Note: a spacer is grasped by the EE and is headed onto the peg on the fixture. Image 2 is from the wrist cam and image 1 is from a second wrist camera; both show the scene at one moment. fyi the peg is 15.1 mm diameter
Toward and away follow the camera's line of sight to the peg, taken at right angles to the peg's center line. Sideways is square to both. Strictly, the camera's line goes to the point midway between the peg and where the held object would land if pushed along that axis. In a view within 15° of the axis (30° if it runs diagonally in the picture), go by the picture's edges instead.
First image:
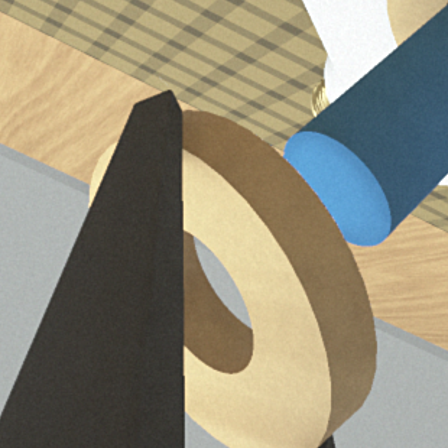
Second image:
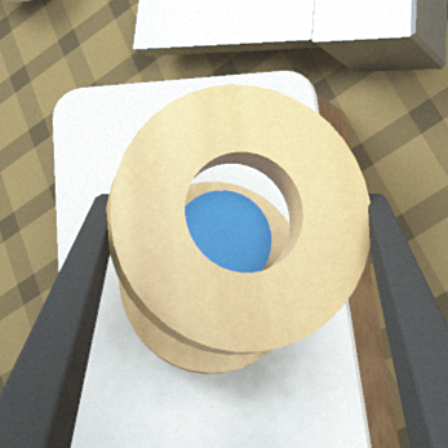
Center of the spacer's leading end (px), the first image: (244, 266)
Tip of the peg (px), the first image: (335, 189)
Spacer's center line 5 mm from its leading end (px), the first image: (209, 290)
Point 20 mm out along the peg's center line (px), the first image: (211, 305)
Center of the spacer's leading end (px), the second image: (233, 220)
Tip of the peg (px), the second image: (222, 239)
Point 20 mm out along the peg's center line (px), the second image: (230, 211)
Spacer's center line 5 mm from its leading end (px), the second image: (241, 213)
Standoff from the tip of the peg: 15 mm
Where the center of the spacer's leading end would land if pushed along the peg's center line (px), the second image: (227, 240)
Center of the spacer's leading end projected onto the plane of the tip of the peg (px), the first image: (333, 183)

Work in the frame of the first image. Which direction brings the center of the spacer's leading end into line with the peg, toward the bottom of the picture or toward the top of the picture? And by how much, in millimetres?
Down, 1 mm

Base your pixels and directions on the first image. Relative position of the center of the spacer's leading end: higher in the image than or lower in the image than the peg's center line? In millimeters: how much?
Higher, 1 mm

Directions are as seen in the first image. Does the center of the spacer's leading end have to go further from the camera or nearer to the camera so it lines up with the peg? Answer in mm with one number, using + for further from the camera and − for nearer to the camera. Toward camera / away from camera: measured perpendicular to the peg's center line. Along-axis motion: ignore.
+1

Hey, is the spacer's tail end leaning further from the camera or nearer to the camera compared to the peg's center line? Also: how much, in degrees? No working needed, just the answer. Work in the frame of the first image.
Nearer, 5 deg

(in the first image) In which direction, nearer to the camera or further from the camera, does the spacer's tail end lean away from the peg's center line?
Nearer
